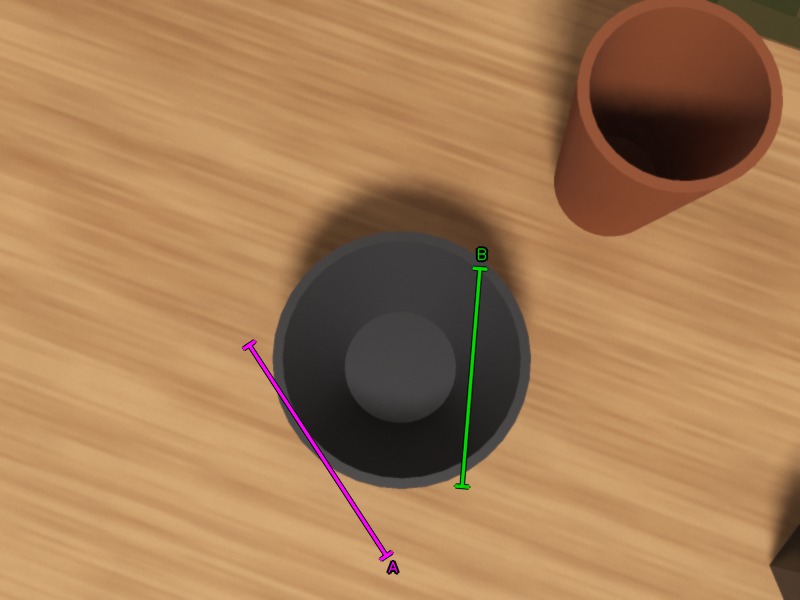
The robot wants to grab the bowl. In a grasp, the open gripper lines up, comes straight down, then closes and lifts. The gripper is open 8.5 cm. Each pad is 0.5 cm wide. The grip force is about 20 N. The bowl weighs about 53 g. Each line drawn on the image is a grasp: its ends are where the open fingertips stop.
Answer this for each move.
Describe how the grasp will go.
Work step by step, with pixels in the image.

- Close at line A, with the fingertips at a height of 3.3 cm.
Open fingertips: [249, 345] and [386, 555]
Way in: clear.
The fingers overlap it by 0.4 cm from their tips.
They only catch its edge, so the first finger pushes it aside.
Answer: A finger catches its edge, and pushes it aside.
